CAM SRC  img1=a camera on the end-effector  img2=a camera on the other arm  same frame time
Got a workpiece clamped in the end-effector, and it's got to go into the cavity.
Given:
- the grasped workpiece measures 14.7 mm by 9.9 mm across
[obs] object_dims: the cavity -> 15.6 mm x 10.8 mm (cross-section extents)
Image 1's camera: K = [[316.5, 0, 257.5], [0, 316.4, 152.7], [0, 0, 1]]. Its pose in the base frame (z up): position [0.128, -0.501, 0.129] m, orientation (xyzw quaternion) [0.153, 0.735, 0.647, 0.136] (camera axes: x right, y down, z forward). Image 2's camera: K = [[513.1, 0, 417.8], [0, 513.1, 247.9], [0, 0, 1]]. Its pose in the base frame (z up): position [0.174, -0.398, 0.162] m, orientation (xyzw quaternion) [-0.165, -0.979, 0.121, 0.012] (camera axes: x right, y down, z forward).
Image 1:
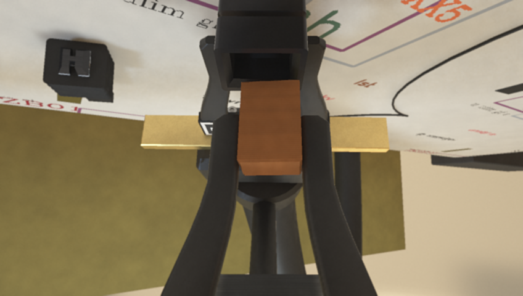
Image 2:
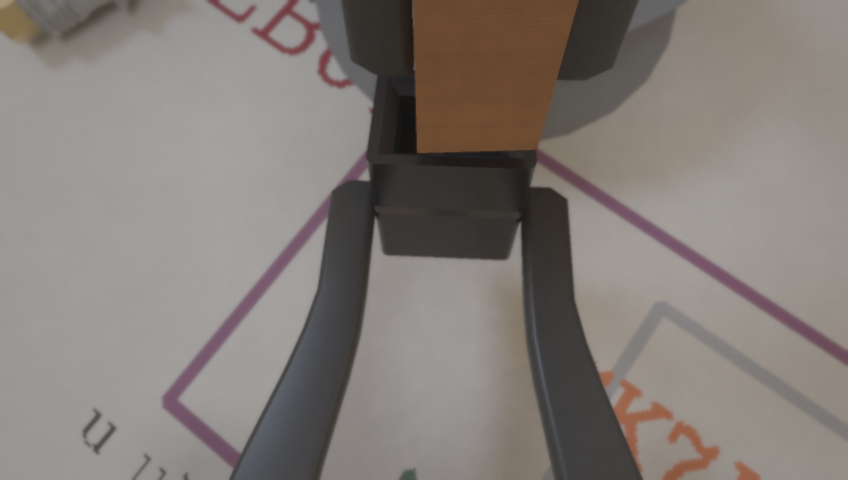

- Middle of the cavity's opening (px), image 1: (261, 71)
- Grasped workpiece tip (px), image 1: (271, 90)
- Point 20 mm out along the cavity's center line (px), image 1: (259, 142)
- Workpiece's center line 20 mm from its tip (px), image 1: (270, 160)
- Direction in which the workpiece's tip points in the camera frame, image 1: [0.02, -0.92, 0.39]
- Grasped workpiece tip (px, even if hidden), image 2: (473, 124)
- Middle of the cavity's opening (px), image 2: (452, 115)
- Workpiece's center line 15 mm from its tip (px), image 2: (485, 21)
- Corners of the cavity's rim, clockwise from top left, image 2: (398, 86), (508, 89), (510, 148), (392, 144)
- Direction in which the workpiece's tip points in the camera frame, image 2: [0.02, 0.50, 0.87]
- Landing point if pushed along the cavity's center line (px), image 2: (472, 139)
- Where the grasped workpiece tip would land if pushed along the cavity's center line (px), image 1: (271, 81)

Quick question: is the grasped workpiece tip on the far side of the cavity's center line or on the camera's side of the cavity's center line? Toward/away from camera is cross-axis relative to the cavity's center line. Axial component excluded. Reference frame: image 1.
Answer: Far side

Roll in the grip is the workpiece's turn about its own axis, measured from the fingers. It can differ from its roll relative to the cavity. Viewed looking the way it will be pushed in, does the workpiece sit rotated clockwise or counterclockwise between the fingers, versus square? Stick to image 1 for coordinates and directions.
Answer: counterclockwise

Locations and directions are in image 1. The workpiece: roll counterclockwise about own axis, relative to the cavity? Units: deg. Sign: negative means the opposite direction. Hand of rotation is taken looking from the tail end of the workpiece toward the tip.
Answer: 5
